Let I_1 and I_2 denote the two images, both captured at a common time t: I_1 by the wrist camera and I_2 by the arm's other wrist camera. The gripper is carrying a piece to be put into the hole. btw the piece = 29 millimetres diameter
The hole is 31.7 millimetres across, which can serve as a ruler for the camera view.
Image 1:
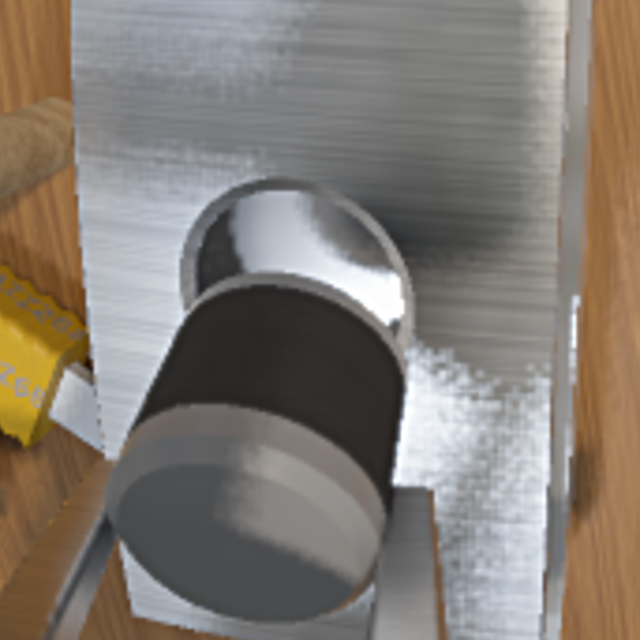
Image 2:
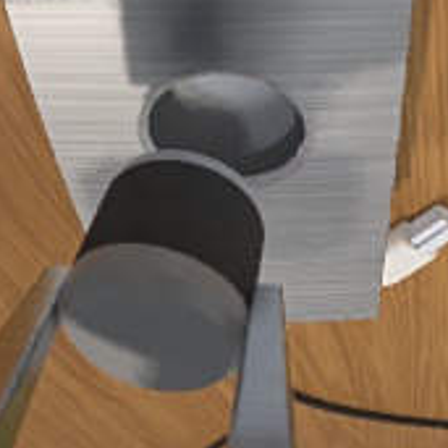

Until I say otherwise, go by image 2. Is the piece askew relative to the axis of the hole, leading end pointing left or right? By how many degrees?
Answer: 8 degrees right
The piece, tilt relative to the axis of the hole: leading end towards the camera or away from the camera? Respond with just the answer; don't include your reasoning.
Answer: away
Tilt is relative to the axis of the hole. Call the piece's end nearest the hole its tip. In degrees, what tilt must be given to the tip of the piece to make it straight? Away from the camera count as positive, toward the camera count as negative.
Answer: -13°
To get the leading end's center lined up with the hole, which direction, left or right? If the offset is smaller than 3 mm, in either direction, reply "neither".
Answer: right
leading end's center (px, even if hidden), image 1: (294,358)
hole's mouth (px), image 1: (292,298)
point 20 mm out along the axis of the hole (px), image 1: (242,355)
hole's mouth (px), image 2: (225,136)
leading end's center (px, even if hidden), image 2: (187,208)
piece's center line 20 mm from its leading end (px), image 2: (164,286)
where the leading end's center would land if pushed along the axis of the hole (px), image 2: (194,135)
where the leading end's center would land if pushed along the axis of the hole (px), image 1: (334,305)
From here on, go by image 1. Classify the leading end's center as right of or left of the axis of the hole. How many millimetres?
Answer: 6 mm right
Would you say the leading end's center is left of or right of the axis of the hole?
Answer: right
